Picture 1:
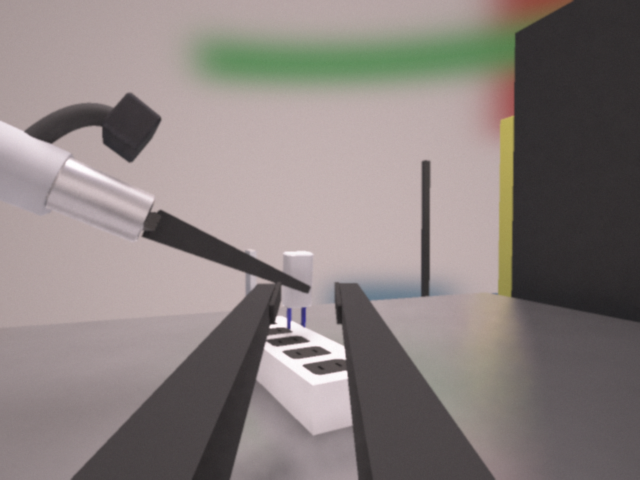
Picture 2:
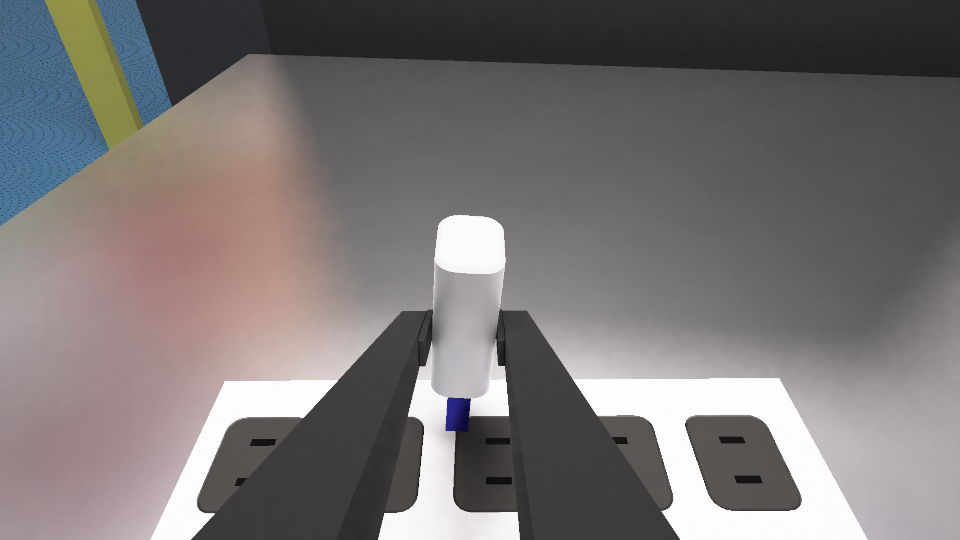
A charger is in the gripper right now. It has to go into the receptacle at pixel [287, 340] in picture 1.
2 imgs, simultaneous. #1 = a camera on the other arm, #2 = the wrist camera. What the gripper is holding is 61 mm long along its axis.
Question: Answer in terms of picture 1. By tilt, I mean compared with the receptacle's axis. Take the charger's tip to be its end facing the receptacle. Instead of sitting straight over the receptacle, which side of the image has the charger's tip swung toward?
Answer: Left
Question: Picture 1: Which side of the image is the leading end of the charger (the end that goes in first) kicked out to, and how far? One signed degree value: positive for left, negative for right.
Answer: 2°
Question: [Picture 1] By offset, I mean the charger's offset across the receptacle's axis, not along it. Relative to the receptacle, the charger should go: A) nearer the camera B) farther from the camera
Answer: A
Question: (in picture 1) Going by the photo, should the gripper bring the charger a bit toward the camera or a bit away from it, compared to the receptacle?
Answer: A bit toward the camera, 15.5 mm.
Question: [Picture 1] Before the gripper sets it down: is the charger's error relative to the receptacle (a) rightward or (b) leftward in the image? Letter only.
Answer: a
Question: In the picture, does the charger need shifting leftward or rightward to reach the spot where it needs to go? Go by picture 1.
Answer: It needs shifting leftward.
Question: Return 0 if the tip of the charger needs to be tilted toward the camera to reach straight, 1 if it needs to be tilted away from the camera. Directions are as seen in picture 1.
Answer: 0
